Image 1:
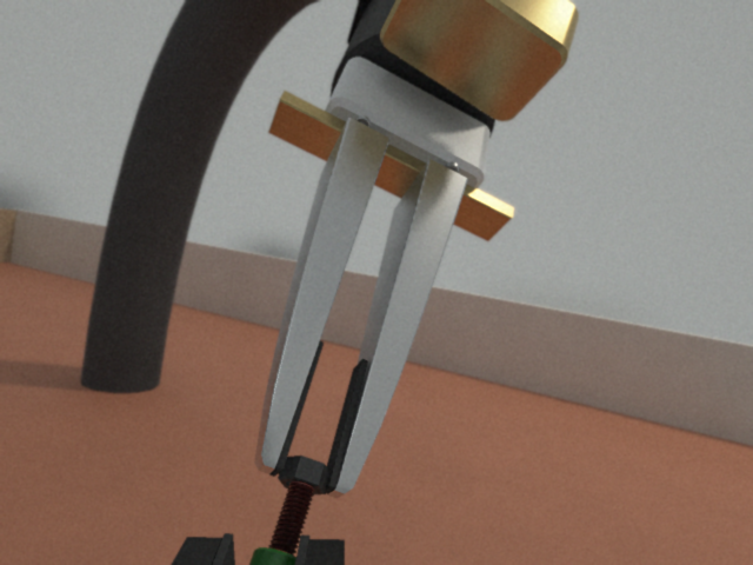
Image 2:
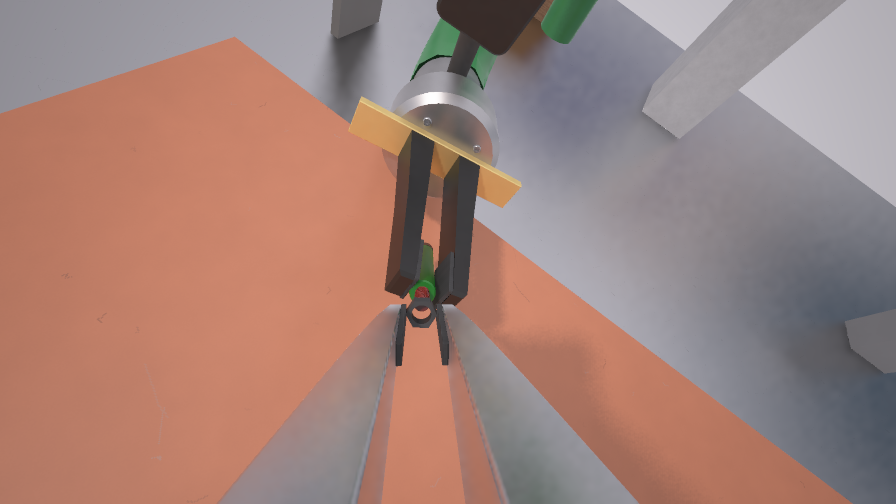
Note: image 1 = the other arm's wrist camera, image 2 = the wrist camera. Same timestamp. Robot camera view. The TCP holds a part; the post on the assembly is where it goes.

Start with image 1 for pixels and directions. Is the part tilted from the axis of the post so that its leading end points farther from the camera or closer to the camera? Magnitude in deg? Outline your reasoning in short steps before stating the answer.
Leading end at [300, 487]
10 mm back along its center line: [313, 444]
If it were straight, that would be at [314, 444]
The difference has a component of 0.1 px closer to the camera
At about 1.55 px/mm, that's 0.1 / 1.55 = 0.1 mm
Its tail end leans asin(0.1 / 10) = 1° that way, so its leading end points farther from the camera
Final answer: farther, 1°

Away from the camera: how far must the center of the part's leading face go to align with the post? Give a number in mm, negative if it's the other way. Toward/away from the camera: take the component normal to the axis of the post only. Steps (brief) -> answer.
Image 1: leading end at [300, 487], post at [302, 486]
Image 2: leading end at [421, 309], post at [421, 304]
Let g be the gap along the axis, d the offset away from image 1's camera, and s the offset to the right in image 1
s ≈ -0.4 mm
In image 1 it looks -0.3 mm out along the axis: 0.96 g - 0.28 d = -0.3
In image 2 it looks 2.1 mm out along the axis: 0.31 g + 0.94 d - 0.16 s = 2.1
Solving: g = 0.3 mm, d = 2.1 mm
Final answer: -2.1

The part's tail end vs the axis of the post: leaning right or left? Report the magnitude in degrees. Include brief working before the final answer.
Leading end at [300, 487]
10 mm back along its center line: [313, 444]
If it were straight, that would be at [314, 444]
The difference has a component of 1.2 px left
At about 4.29 px/mm, that's 1.2 / 4.29 = 0.3 mm
Its tail end leans asin(0.3 / 10) = 2° that way, so its leading end points right
Final answer: left, 2°
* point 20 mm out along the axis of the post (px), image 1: [329, 404]
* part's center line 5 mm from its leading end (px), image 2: [421, 314]
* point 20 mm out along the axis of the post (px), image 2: [420, 324]
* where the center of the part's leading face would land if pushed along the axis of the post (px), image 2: [421, 309]
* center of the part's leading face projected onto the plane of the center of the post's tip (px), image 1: [300, 488]
